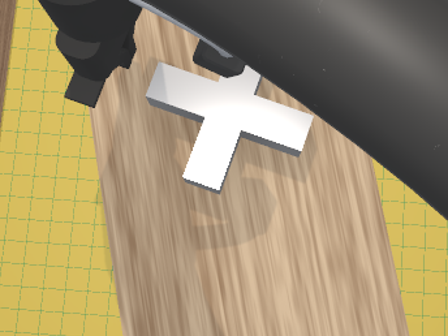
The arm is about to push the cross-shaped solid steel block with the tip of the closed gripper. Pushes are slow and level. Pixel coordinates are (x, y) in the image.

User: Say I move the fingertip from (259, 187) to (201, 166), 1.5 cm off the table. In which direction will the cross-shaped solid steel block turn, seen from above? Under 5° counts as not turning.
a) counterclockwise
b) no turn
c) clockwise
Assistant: c
